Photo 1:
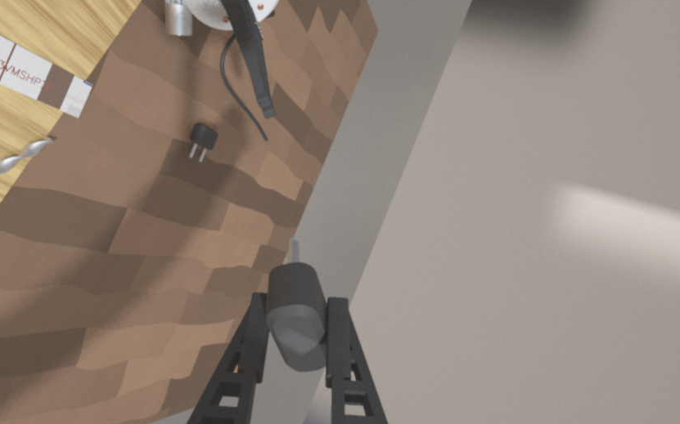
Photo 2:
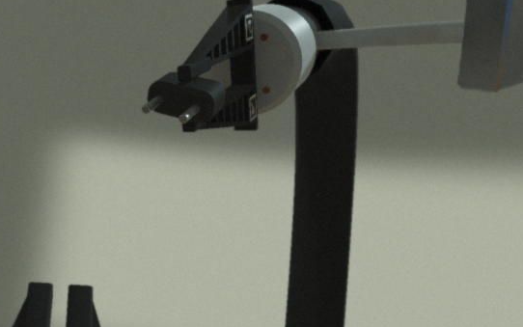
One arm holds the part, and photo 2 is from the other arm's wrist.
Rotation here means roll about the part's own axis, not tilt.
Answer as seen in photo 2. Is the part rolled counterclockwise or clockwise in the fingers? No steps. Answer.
Clockwise
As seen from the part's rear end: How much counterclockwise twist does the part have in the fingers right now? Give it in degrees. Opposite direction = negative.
16
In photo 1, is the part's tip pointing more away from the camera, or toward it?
Away
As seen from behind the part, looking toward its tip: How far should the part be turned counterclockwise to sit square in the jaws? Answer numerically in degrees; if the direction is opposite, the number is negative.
-16
